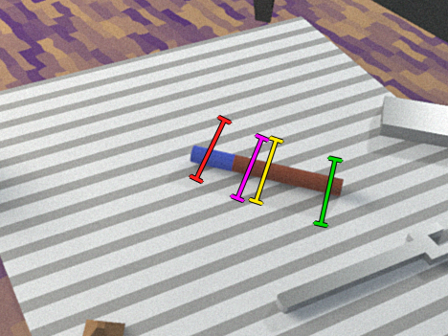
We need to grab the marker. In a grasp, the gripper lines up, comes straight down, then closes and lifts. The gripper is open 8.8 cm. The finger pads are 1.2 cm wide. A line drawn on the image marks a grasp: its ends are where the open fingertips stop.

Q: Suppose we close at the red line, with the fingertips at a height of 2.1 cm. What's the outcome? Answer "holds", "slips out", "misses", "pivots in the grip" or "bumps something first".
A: misses
